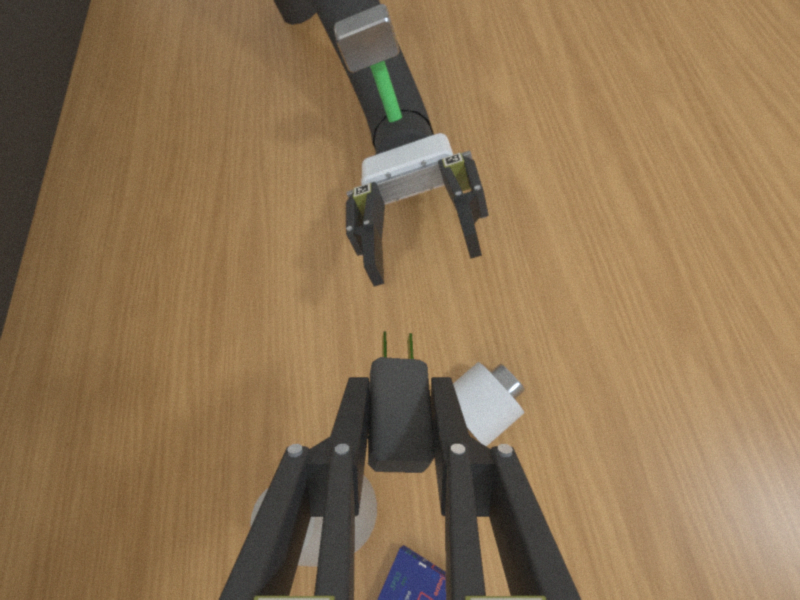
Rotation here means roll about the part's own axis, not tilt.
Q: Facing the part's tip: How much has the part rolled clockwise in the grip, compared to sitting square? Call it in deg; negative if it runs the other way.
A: -9
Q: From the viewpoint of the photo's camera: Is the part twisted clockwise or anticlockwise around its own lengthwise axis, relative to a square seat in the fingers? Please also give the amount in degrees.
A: 9° clockwise
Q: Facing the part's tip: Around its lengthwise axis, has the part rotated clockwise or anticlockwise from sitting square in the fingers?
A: Anticlockwise
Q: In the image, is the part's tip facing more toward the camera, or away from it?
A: Away
